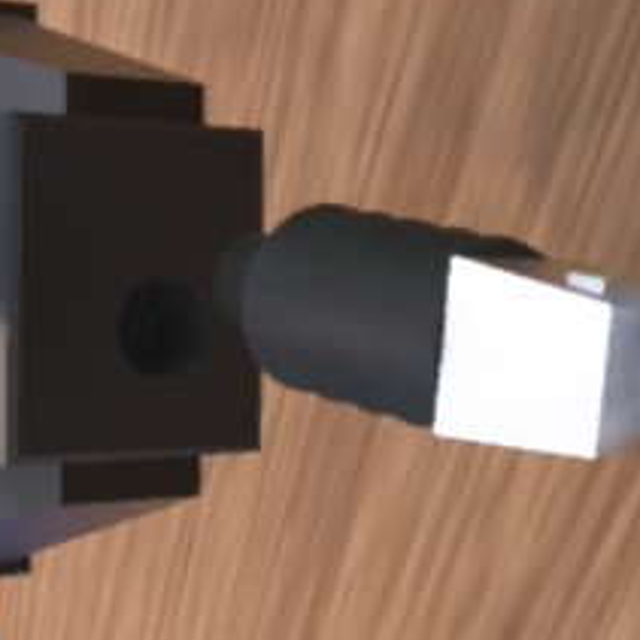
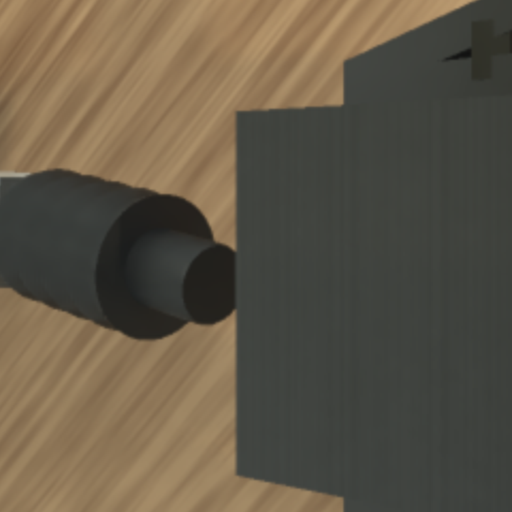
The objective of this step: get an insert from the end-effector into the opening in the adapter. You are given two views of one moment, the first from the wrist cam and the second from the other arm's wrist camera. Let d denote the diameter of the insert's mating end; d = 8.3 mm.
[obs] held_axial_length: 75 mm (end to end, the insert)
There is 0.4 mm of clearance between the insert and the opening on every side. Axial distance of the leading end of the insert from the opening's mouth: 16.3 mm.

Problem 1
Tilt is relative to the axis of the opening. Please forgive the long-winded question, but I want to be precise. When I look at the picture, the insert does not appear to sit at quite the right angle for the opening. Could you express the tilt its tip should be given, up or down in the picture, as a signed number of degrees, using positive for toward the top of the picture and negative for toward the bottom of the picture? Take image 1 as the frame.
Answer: -8°
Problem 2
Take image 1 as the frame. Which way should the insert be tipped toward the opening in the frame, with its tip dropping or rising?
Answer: dropping
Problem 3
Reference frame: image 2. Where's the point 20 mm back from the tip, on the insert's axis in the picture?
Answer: (98, 249)
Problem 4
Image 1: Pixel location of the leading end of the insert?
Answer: (254, 281)
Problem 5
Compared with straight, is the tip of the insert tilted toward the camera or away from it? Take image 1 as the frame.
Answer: The tip is tilted 4° toward the camera.
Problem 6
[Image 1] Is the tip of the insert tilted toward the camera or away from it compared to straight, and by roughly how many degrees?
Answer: Toward the camera, 4°
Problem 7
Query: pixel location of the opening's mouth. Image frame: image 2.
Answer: (345, 247)
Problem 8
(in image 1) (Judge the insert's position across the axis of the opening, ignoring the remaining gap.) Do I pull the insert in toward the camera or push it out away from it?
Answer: Push it out away from the camera, 1.1 mm.
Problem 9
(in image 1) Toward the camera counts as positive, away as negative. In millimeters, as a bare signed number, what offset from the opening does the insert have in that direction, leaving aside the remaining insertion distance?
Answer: 1.1
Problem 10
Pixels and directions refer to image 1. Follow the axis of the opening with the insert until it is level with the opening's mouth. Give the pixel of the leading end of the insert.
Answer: (154, 281)
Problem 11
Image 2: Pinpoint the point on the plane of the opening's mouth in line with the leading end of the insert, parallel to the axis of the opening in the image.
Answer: (337, 293)
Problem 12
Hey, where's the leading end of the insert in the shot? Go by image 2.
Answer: (214, 285)
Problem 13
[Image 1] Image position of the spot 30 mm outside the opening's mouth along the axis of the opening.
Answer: (360, 333)
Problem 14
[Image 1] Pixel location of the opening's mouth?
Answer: (164, 327)
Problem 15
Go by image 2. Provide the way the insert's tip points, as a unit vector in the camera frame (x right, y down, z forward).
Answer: [0.67, 0.14, -0.73]
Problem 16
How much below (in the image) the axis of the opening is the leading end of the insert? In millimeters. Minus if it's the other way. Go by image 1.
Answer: -4.1
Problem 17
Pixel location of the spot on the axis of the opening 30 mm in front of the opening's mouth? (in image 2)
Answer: (133, 239)
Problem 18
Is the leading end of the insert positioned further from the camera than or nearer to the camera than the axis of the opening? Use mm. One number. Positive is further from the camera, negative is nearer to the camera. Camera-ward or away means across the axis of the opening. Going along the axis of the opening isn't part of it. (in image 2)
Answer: -0.7
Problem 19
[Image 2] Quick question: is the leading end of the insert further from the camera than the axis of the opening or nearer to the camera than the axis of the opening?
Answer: nearer
